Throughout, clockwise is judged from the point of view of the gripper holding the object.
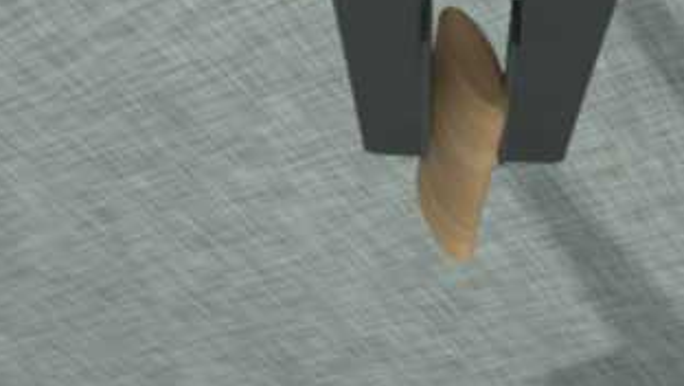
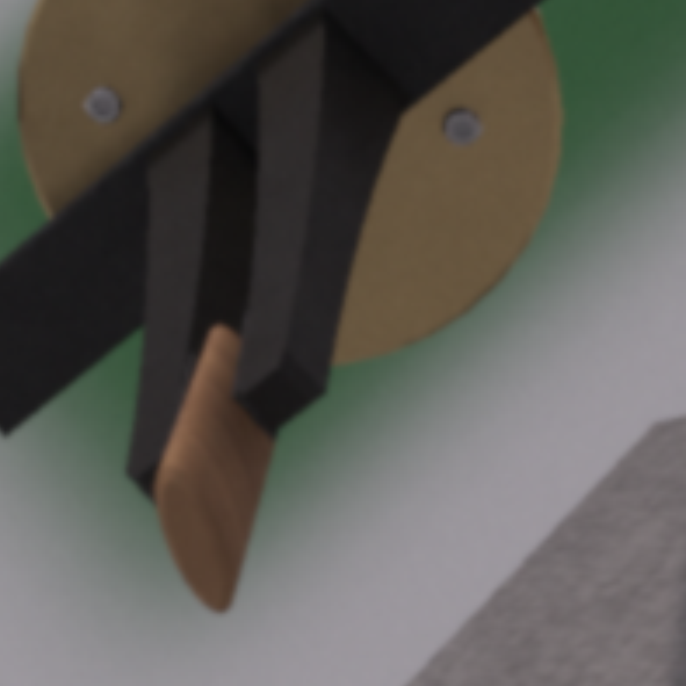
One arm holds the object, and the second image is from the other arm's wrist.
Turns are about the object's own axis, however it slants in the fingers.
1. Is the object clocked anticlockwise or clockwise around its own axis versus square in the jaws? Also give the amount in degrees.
Anticlockwise, 23 degrees
